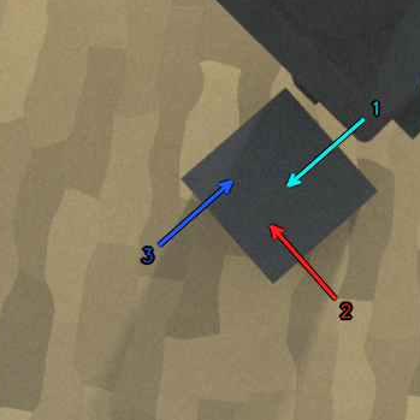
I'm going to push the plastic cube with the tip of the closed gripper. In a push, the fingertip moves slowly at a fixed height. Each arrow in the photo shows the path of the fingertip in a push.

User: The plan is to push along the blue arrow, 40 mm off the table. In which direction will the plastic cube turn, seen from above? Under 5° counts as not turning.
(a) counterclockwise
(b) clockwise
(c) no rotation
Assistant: b
